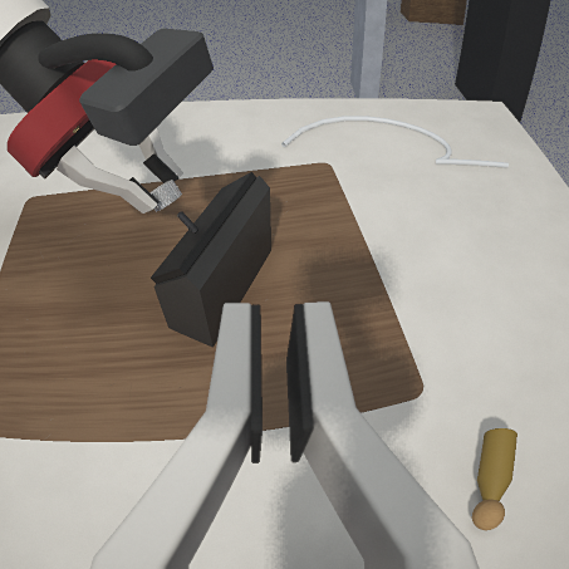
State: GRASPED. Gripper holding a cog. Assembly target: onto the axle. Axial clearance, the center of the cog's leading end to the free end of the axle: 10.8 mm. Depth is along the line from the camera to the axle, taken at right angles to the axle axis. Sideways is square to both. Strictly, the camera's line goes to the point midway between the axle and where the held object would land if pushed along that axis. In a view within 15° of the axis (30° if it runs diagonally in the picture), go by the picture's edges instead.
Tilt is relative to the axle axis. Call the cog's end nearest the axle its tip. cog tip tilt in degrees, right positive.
-8
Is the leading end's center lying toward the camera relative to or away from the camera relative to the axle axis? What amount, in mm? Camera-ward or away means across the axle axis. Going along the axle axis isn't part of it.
Unclear from this view: probably between 8.0 mm toward and 12.0 mm away. I'd look again from closer, or from another side.
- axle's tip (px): (179, 213)
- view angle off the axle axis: 80°
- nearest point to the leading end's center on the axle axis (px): (168, 201)
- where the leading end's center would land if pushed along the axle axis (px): (179, 214)
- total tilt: 9°
